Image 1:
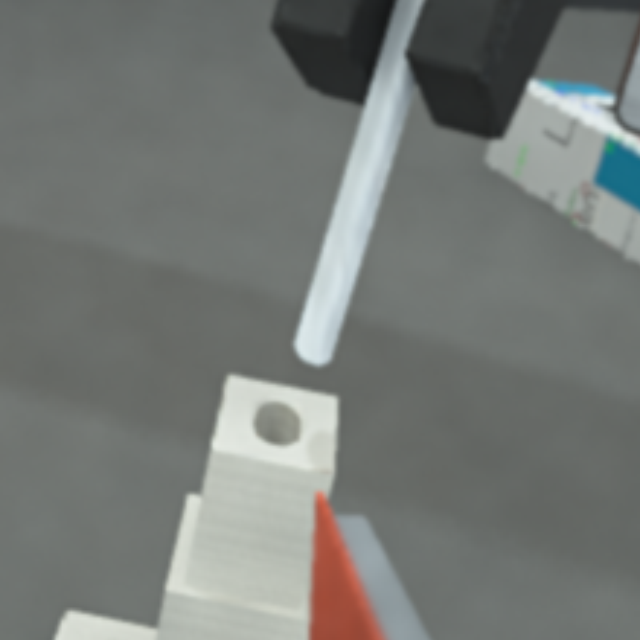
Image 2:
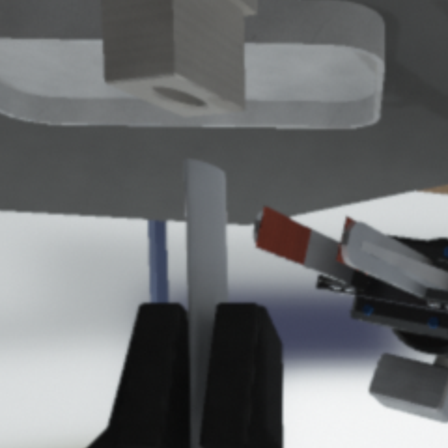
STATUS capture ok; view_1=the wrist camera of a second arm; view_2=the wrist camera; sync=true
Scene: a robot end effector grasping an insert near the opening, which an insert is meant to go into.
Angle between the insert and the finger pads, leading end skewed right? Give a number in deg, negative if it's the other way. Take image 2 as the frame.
-2
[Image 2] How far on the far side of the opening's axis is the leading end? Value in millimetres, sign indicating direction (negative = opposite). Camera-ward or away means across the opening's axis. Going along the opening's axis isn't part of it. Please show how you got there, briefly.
Image 2: leading end at (205, 167), opening at (180, 98)
Image 1: leading end at (313, 348), opening at (278, 420)
Let g be the gap along the axis, d the offset away from image 2's camera, and s the offset to the right in image 2
s ≈ 4.4 mm
In image 2 it looks 12.7 mm out along the axis: 0.96 g + 0.27 d = 12.7
In image 1 it looks 9.4 mm out along the axis: 0.91 g - 0.35 d - 0.23 s = 9.4
Solving: g = 12.5 mm, d = 2.7 mm
Answer: 2.7
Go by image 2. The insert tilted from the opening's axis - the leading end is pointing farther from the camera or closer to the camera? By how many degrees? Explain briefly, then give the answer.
If it were straight, the insert would be seen about 80° from end-on
It's seen about 73° from end-on
Its back end leans 80 - 73 = 7° closer to the camera, so its leading end points farther from the camera
Answer: 7° farther
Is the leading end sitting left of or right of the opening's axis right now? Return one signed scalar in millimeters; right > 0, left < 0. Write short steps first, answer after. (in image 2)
Leading end at (205, 167), opening at (180, 98)
Gap along the axis ≈ 12.4 mm
Pushed straight in, it lands at (203, 104)
Its miss has a component of 23.4 px right
Scale that way ≈ 5.33 px/mm
Offset = 23.4 / 5.33 = 4.4 mm
Answer: 4.4
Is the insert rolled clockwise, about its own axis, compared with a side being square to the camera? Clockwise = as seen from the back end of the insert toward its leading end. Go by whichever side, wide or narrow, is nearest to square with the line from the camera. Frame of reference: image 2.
no
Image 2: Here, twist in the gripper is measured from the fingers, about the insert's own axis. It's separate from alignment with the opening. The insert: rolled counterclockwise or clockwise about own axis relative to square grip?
counterclockwise
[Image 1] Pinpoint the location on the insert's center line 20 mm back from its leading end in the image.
(361, 189)
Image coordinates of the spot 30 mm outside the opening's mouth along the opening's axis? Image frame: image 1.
(329, 195)
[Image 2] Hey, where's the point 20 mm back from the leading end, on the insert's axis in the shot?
(208, 265)
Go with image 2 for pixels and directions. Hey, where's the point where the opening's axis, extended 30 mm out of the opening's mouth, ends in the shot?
(184, 253)
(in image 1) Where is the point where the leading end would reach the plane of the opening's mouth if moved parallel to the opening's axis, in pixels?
(292, 439)
